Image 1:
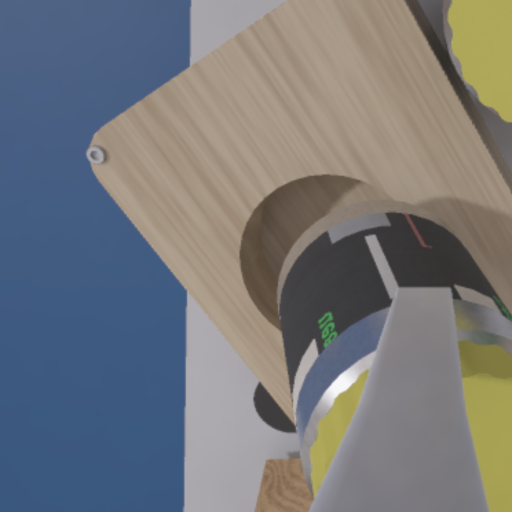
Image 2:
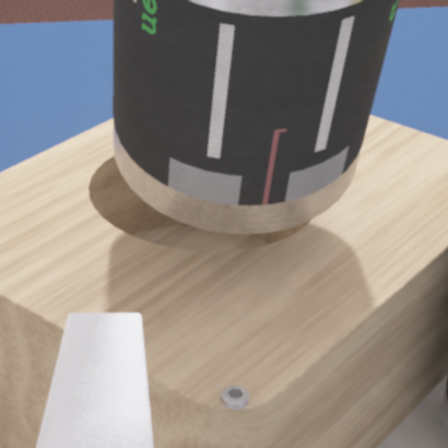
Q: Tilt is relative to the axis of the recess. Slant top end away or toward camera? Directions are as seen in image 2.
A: away
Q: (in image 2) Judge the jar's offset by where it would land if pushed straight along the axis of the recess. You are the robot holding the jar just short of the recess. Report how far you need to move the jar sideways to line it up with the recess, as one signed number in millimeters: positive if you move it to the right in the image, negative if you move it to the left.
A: -7 mm
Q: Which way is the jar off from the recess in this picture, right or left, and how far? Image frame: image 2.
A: Right, 7 mm
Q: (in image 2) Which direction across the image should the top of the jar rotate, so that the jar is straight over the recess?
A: Left
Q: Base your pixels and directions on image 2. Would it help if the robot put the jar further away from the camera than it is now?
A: Yes
